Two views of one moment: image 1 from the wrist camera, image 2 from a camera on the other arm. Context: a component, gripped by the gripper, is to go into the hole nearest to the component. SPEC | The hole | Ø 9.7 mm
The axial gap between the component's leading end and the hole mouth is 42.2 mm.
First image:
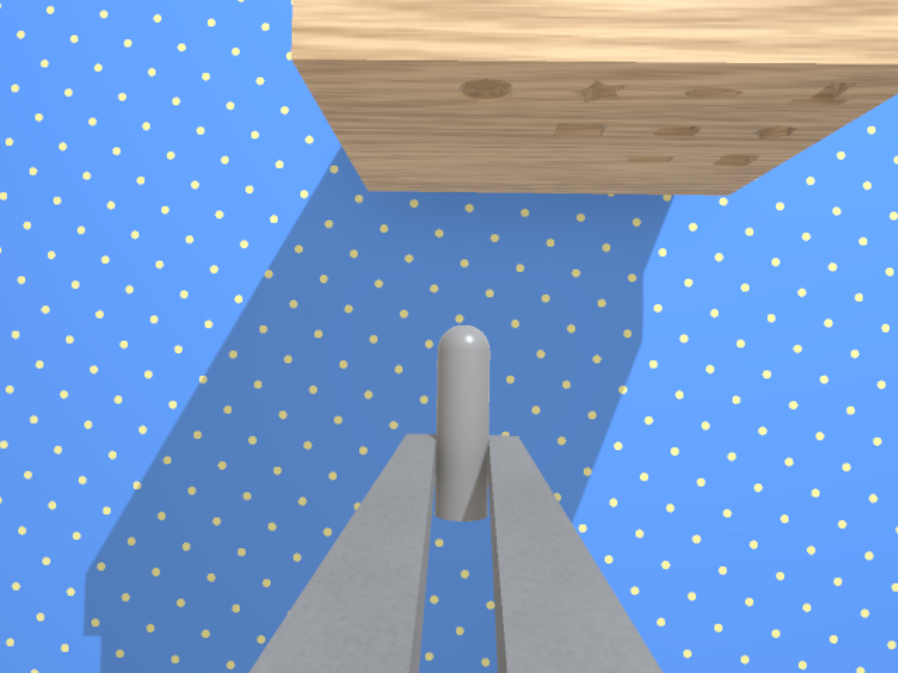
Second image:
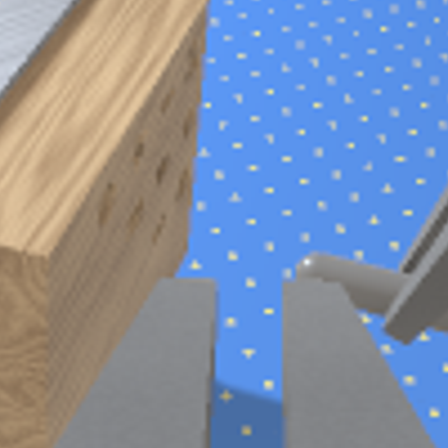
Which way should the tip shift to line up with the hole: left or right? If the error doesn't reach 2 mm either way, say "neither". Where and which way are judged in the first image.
right
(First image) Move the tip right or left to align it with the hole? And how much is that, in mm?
3.2 mm right
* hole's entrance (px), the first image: [486, 91]
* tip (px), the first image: [464, 325]
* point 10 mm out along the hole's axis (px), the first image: [485, 146]
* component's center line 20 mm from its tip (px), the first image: [462, 436]
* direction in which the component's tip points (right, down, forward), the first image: [0.02, -1.00, 0.03]
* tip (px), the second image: [295, 269]
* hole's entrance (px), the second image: [107, 204]
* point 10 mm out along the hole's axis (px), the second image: [151, 216]
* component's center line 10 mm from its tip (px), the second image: [343, 282]
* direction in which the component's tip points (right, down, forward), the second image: [-0.96, -0.22, 0.19]
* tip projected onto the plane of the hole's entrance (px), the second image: [101, 219]
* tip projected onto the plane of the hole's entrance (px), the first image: [468, 94]
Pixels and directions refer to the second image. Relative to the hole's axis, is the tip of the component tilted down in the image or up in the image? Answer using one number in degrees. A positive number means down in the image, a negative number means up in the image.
0.0
